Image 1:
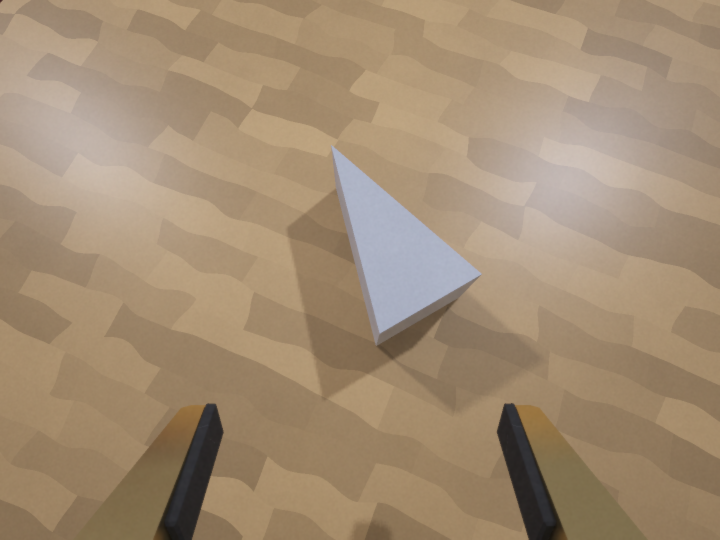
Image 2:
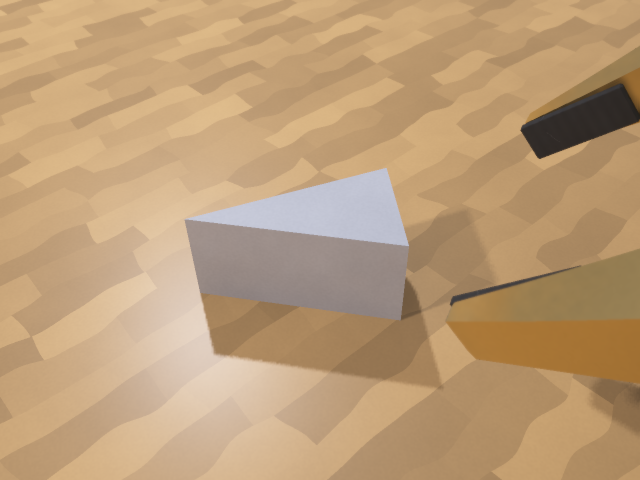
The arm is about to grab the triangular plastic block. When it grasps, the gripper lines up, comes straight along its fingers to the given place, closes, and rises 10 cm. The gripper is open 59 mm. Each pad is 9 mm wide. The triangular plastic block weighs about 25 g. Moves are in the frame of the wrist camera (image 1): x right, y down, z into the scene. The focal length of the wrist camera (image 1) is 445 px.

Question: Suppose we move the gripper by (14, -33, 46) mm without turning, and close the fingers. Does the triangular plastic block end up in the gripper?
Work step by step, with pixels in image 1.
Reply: Open fingertips: (310, 263) and (498, 262)
Their height above the table: 15 mm
Way in: clear.
The fingers overlap it by 26 mm from their tips.
Width at the pads: 34 mm
Once gripped, the pads press on it about 5° from head-on.
Weight: about 25 g
Center of mass: (392, 261)
The pads can hold that.
Answer: Yes.
